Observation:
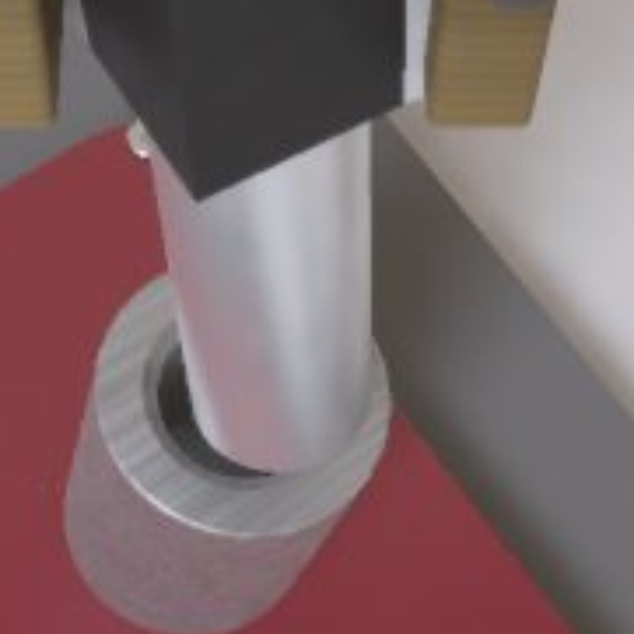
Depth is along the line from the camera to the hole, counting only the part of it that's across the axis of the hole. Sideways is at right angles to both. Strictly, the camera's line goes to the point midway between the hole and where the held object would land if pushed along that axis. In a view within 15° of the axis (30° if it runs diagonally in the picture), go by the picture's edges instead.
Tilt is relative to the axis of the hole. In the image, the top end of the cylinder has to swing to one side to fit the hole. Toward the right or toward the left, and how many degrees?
Toward the right, 15.8°
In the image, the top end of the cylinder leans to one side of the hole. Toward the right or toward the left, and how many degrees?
Toward the left, 15.8°
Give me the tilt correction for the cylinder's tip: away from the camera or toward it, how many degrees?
Away from the camera, 4.2°
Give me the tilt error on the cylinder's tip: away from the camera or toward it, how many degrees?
Toward the camera, 4.2°
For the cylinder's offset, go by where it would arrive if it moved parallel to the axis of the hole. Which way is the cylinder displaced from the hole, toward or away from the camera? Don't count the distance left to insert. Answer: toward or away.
toward
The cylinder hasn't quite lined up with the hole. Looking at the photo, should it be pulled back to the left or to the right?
It should be pulled back to the left.
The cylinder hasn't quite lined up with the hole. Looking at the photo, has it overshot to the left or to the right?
It has overshot to the right.
